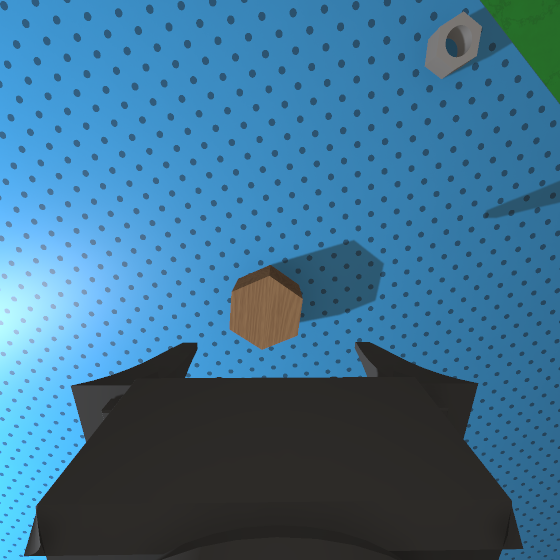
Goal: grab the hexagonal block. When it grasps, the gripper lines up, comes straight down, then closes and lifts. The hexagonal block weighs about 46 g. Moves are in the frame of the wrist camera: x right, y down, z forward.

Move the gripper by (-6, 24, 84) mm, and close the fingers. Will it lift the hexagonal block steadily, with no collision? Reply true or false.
false

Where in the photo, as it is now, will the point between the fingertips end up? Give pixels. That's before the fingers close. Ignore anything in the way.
(270, 349)

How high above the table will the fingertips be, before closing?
17 mm
